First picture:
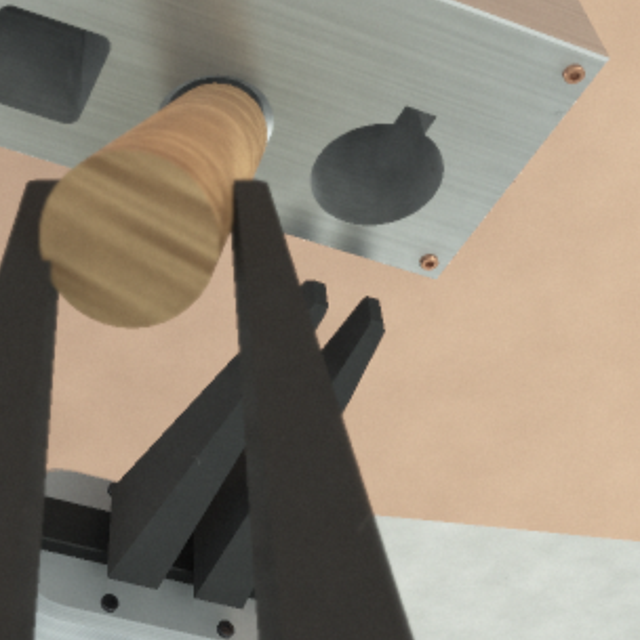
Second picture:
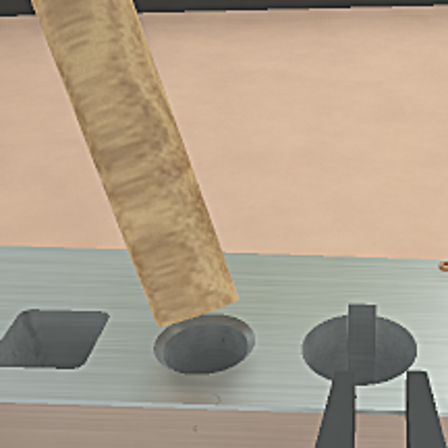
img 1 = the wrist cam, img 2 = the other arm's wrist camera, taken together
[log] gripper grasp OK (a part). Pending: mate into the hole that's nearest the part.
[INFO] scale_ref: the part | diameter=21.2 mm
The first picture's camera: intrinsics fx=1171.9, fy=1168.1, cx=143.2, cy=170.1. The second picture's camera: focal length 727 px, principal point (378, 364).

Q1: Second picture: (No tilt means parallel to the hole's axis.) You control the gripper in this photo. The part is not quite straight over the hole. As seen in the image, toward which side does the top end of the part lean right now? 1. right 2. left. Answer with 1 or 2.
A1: 2
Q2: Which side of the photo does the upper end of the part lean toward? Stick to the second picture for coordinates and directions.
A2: The left.
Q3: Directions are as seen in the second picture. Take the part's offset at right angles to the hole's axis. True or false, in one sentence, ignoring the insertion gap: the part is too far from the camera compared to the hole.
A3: True, it is too far from the camera.
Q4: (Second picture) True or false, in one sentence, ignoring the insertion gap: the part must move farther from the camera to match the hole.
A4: False, it must not move farther from the camera.
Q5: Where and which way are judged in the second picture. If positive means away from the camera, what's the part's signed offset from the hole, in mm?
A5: +2.9 mm
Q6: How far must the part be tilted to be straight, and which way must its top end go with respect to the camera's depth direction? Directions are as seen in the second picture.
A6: 30.3 degrees, top end toward the camera
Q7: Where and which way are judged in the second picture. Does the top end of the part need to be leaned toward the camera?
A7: Yes
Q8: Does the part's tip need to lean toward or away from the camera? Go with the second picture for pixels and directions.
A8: It needs to lean away from the camera.
